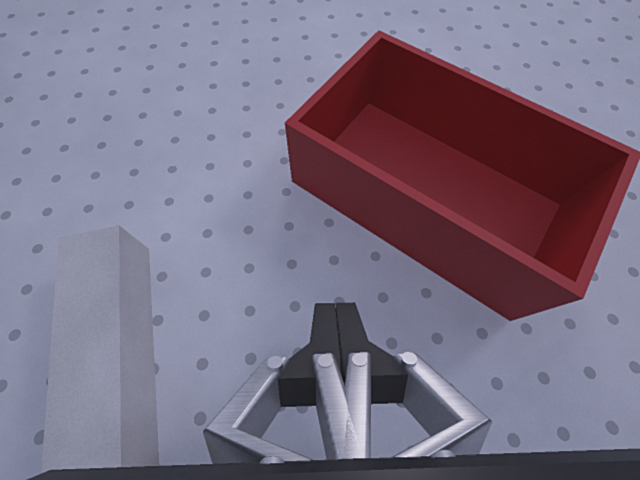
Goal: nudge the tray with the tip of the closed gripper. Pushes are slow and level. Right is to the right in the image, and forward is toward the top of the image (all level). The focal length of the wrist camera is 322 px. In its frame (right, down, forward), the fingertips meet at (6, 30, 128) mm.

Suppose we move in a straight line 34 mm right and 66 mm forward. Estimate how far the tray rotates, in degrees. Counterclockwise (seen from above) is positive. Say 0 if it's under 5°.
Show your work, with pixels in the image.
The push goes from (334, 315) to (402, 177).
In the image, it goes mostly up.
The center of mass is at (437, 175).
The push's line passes left of the center of mass.
Pushing up, left of the center of mass, turns it clockwise.
Answer: -13

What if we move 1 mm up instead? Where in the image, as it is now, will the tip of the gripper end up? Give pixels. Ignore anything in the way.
(335, 315)

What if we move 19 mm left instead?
(287, 315)

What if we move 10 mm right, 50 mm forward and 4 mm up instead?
(355, 202)
